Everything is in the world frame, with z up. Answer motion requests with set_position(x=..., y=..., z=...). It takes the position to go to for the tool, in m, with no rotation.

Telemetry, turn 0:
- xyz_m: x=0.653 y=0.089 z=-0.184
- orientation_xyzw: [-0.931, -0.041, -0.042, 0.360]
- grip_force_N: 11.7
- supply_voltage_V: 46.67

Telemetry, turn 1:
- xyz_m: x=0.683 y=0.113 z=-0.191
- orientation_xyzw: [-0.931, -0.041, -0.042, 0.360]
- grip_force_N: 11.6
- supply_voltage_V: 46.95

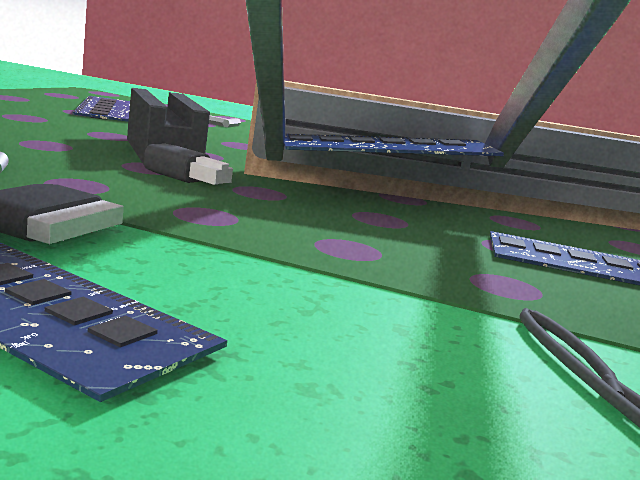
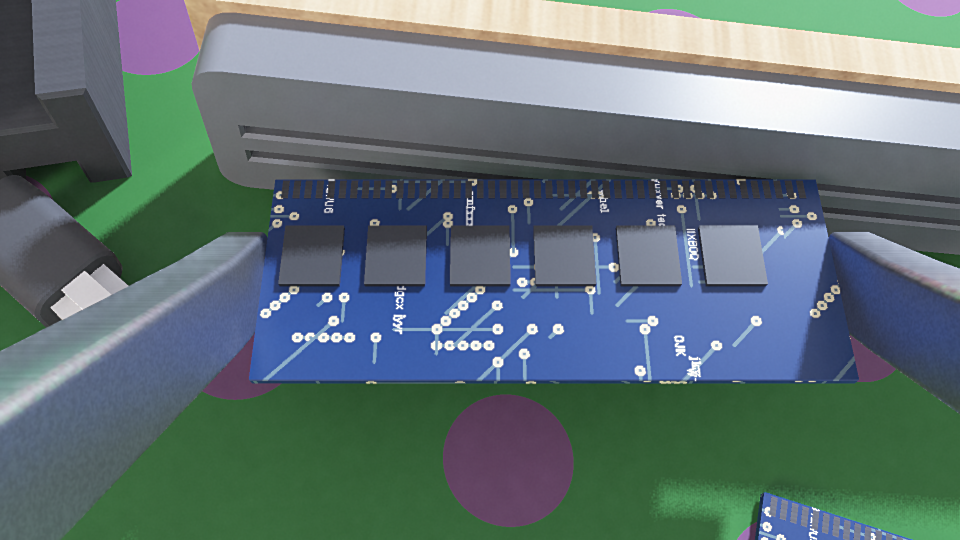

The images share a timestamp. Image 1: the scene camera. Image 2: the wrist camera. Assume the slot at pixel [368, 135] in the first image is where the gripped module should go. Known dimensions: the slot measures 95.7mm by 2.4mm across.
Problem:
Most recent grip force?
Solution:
11.6 N
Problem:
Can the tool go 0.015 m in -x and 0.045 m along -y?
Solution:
set_position(x=0.668, y=0.068, z=-0.191)
